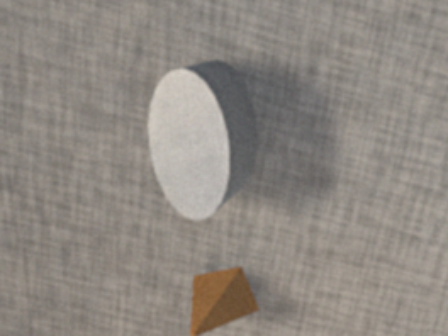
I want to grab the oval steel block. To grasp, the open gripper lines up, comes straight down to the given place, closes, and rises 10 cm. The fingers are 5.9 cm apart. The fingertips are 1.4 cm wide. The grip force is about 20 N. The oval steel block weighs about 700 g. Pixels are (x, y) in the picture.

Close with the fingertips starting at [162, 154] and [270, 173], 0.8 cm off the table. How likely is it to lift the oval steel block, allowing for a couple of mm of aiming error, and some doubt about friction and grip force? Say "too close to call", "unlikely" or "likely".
likely
